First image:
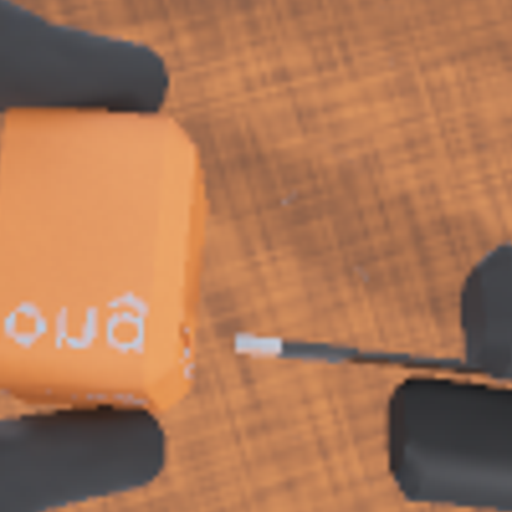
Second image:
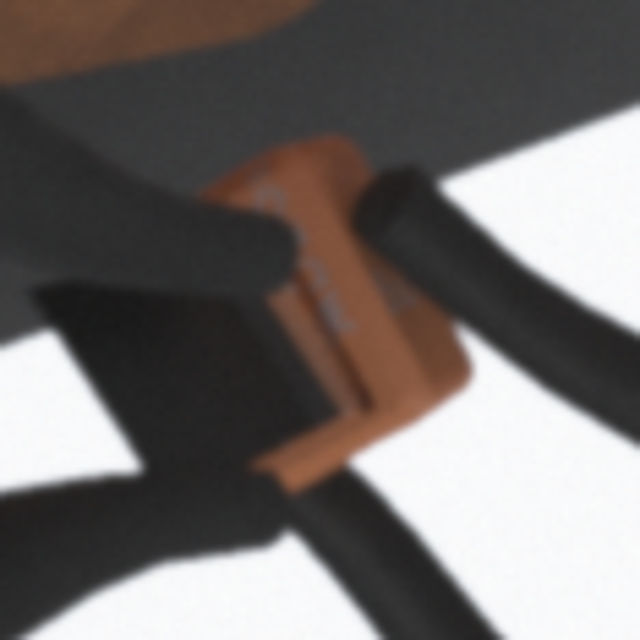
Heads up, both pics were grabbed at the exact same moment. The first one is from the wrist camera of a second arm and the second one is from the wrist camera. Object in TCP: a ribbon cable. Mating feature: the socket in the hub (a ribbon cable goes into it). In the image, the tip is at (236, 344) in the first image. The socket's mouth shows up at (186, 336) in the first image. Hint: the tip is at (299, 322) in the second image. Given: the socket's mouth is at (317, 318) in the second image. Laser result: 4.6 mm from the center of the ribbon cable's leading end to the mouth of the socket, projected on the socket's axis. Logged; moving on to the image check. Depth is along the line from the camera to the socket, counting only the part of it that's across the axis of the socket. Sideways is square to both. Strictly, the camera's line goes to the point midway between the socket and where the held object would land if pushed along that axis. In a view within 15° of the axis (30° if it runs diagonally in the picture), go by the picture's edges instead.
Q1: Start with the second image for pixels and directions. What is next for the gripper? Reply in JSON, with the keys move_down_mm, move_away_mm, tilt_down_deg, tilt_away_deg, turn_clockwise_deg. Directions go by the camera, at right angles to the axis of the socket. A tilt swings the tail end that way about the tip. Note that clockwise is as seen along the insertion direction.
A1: {"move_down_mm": 0.4, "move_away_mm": 0.4, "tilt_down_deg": 1, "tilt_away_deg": 1, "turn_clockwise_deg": 5}
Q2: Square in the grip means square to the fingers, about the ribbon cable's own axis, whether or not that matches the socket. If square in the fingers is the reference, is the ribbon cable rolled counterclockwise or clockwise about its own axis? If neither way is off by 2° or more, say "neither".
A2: Counterclockwise
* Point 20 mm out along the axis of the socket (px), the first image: (402, 351)
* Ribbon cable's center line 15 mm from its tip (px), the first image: (397, 360)
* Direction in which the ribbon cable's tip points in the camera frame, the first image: [-0.99, -0.11, -0.10]
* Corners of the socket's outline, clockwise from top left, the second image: (259, 230), (272, 222), (375, 406), (361, 413)
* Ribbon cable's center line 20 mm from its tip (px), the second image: (205, 358)
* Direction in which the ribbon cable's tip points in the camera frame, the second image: [0.25, -0.18, 0.95]
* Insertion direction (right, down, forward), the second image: [0.26, -0.21, 0.94]
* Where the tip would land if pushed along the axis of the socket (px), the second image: (319, 313)
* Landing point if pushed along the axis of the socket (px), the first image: (186, 341)
